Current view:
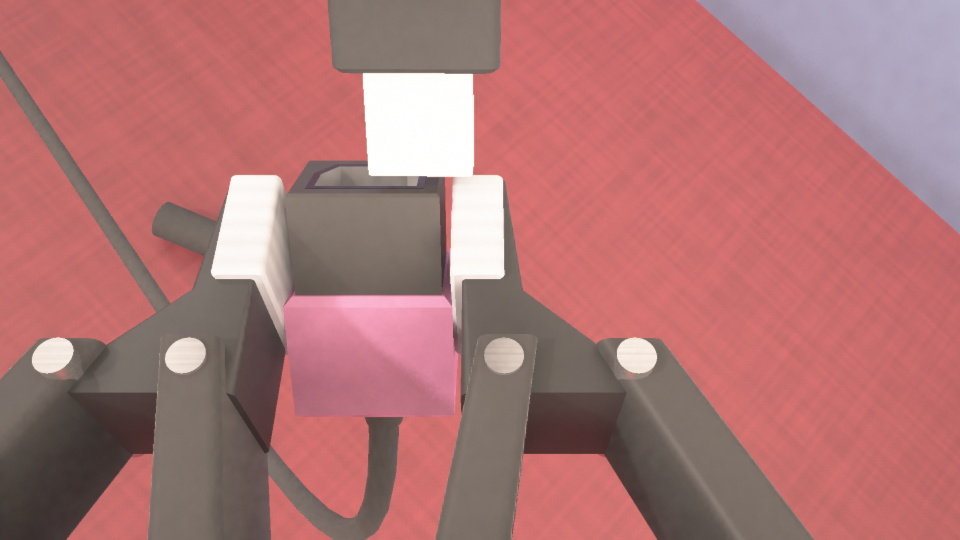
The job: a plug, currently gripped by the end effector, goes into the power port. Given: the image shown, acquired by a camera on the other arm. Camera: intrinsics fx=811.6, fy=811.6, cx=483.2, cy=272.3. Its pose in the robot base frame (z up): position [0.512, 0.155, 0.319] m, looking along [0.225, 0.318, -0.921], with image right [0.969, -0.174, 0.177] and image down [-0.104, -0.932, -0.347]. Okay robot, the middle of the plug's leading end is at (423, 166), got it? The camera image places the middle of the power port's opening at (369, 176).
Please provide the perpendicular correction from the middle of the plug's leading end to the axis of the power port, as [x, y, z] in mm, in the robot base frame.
[-6.8, 3.2, -3.3]
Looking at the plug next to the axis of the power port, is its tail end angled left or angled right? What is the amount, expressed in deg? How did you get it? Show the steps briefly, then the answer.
Tip at (423, 166)
10 mm back along its center line: (421, 91)
If it were straight, that would be at (421, 91)
The difference has a component of 0.0 px right
At about 7.83 px/mm, that's 0.0 / 7.83 = 0.0 mm
Its tail end leans asin(0.0 / 10) = 0° that way
Answer: 0 degrees
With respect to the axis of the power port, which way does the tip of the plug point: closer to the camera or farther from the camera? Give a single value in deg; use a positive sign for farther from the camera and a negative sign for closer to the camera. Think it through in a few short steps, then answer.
If it were straight, the plug would be seen about 73° from end-on
It's seen about 73° from end-on
Its tail end leans 73 - 73 = 0°
Answer: 0
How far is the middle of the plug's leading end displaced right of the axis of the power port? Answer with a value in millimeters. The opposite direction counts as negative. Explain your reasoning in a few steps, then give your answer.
Tip at (423, 166), power port at (369, 176)
Gap along the axis ≈ 2.2 mm
Pushed straight in, it lands at (424, 182)
Its miss has a component of 54.3 px right
Scale that way ≈ 7.4 px/mm
Offset = 54.3 / 7.4 = 7.3 mm
Answer: 7.3
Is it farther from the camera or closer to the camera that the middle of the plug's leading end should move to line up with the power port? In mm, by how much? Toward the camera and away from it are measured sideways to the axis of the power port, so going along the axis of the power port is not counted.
Farther, 3.6 mm
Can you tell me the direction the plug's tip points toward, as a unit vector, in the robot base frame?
[0.00, -0.71, -0.70]
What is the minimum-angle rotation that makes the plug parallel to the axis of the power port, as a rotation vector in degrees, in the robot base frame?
[0, 0, 0]
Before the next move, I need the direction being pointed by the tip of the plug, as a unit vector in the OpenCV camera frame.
[0.00, 0.91, 0.42]
